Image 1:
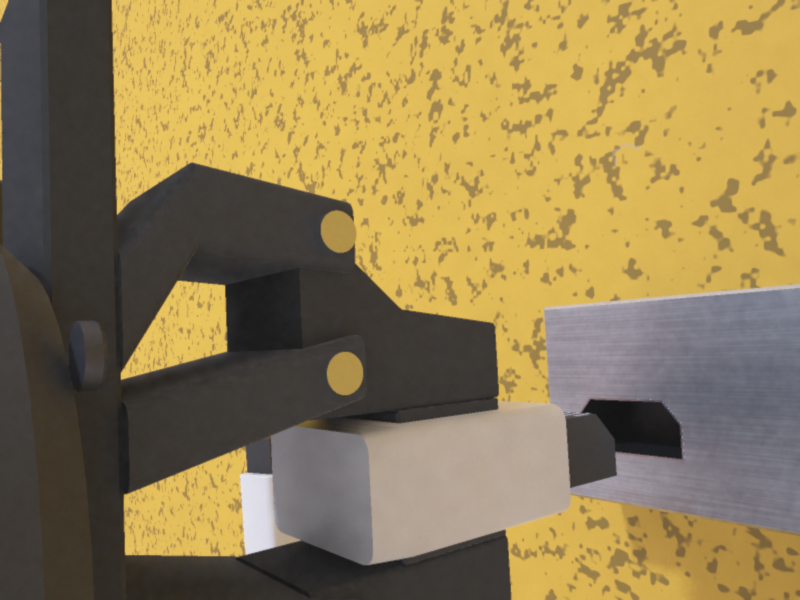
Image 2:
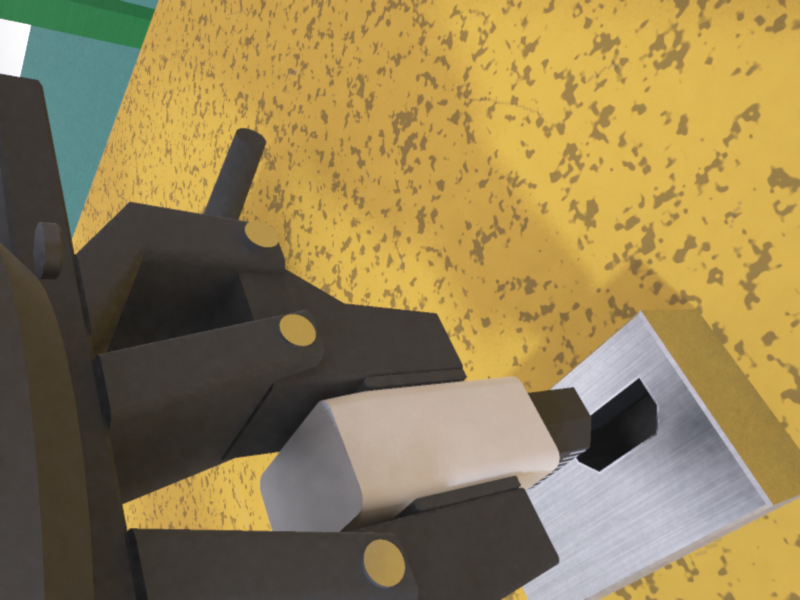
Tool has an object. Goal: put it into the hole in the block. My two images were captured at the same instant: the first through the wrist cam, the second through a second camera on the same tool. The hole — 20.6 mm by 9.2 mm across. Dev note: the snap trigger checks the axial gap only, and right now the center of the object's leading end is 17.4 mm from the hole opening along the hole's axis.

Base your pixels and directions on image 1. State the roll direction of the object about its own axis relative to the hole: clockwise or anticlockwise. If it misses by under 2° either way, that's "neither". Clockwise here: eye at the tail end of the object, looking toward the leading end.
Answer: neither
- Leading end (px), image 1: (561, 439)
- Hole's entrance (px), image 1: (625, 426)
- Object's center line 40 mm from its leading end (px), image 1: (352, 480)
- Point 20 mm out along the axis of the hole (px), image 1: (550, 441)
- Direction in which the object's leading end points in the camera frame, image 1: [0.79, 0.00, 0.61]
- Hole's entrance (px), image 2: (613, 430)
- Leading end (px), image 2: (548, 443)
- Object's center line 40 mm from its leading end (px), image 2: (341, 484)
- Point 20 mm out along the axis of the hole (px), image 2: (537, 445)
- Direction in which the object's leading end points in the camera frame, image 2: [0.79, 0.00, 0.61]
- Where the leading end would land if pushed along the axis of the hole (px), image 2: (613, 430)
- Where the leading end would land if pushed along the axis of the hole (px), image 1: (625, 426)
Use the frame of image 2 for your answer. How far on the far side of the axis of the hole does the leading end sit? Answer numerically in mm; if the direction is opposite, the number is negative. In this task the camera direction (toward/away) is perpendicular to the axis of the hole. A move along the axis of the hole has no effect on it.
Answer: 0.0
